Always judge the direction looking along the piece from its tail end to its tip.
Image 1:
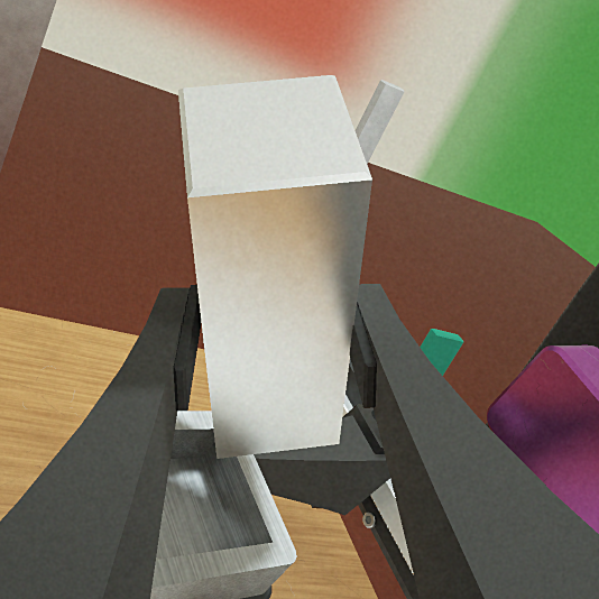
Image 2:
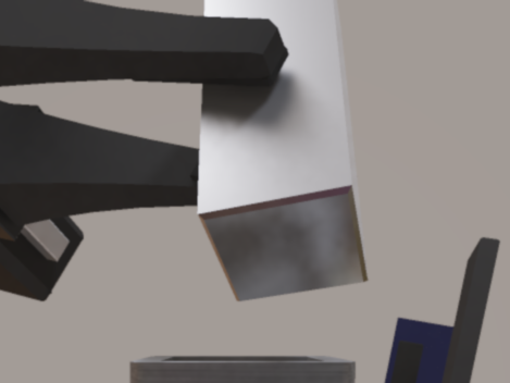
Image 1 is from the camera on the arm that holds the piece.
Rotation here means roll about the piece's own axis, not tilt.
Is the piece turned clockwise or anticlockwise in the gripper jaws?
Anticlockwise
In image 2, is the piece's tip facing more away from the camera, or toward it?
Toward
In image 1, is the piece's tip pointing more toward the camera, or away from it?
Away
